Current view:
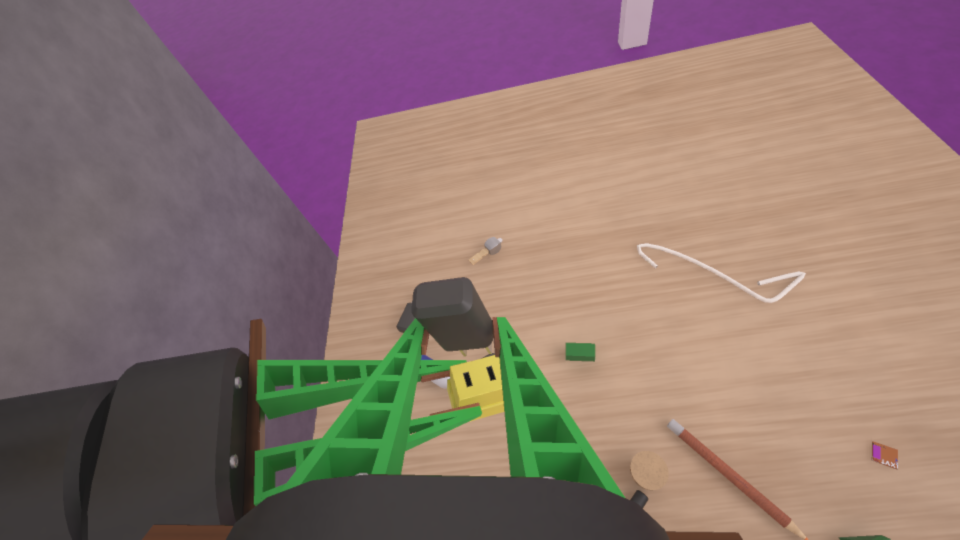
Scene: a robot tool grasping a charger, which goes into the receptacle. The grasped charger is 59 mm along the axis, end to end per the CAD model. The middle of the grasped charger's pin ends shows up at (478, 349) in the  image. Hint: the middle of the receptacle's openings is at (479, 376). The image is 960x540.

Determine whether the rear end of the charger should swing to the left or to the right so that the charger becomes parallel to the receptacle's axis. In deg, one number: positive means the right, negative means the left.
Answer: 16
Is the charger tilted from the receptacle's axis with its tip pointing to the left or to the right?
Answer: right
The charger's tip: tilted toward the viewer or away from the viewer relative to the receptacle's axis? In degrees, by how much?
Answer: 8 degrees away
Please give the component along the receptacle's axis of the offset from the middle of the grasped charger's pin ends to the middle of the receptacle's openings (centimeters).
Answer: 1.88
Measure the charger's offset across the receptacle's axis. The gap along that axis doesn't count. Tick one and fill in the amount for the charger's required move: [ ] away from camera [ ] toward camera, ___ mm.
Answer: Toward camera, 5.7 mm
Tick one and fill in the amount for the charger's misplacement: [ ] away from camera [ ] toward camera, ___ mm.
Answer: Away from camera, 5.7 mm
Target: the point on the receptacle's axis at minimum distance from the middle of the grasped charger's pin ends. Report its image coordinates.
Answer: (481, 360)
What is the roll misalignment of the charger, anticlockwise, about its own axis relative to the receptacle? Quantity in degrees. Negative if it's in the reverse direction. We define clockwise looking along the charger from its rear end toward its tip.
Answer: -17
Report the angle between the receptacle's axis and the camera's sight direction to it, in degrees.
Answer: 24
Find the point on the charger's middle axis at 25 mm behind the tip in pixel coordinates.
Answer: (464, 329)
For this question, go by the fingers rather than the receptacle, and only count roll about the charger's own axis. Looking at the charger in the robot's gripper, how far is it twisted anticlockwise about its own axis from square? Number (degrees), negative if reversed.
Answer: 1
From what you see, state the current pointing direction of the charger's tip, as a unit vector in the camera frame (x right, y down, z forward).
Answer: [0.24, 0.51, 0.83]
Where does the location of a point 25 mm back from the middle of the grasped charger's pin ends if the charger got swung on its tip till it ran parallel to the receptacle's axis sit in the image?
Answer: (480, 323)
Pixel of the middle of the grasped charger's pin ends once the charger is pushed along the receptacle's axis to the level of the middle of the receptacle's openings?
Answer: (476, 365)
